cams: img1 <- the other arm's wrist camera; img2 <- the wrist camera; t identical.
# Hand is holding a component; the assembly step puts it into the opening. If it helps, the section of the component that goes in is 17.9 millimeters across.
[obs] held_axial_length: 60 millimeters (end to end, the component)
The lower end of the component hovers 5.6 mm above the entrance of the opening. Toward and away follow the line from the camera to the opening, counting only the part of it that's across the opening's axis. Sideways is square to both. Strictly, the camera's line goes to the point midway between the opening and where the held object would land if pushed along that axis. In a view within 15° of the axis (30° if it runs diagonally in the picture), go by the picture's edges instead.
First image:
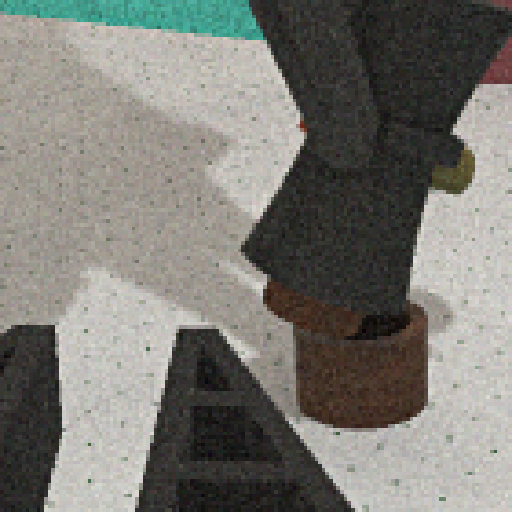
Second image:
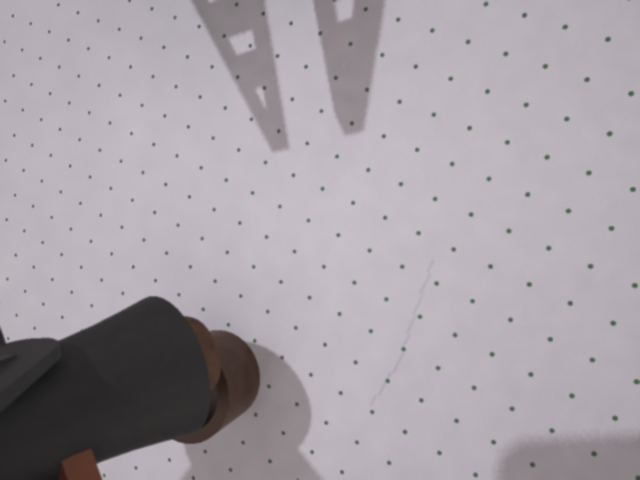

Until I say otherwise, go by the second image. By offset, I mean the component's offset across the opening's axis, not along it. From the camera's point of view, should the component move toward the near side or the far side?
Toward the far side.

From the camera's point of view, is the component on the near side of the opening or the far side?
The near side.

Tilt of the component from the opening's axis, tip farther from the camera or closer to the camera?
closer

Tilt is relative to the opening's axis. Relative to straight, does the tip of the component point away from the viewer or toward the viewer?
toward
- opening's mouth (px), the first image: (360, 319)
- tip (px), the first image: (309, 315)
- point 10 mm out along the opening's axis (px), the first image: (358, 268)
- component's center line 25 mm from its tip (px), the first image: (359, 183)
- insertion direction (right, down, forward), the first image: [0.05, 0.91, 0.41]
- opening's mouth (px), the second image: (184, 392)
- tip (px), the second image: (196, 353)
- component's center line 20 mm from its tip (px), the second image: (108, 388)
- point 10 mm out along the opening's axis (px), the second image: (156, 407)
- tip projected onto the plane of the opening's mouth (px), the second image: (210, 347)
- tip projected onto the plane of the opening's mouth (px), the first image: (310, 344)

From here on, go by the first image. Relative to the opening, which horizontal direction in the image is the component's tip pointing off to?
Left

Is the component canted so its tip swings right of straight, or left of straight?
Left

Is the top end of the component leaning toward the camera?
No

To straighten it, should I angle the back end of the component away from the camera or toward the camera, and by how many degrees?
Toward the camera, 5 degrees
